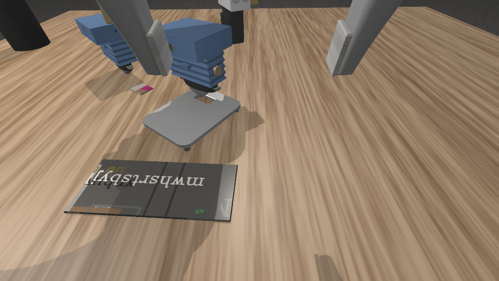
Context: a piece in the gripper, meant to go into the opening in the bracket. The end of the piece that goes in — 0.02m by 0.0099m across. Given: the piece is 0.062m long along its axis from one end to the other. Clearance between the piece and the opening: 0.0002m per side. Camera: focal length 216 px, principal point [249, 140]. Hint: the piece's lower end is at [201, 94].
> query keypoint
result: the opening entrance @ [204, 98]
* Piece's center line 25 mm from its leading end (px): [197, 70]
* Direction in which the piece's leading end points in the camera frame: [0.01, 0.73, 0.68]
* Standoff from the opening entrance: 1.0 mm
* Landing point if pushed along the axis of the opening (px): [201, 95]
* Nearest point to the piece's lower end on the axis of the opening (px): [204, 97]
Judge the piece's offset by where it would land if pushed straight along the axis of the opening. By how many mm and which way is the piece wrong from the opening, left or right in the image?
2.0 mm left
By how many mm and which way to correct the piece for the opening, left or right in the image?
2.0 mm right
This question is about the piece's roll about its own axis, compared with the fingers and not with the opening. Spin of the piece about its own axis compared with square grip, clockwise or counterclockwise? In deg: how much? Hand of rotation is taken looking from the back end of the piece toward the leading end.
32 degrees counterclockwise
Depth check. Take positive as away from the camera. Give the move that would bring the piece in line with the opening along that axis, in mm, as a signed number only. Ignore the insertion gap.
-6.5
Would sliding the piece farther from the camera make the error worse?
Yes
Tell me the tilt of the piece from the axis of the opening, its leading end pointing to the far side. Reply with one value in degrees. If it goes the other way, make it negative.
-1
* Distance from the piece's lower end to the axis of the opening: 6.8 mm
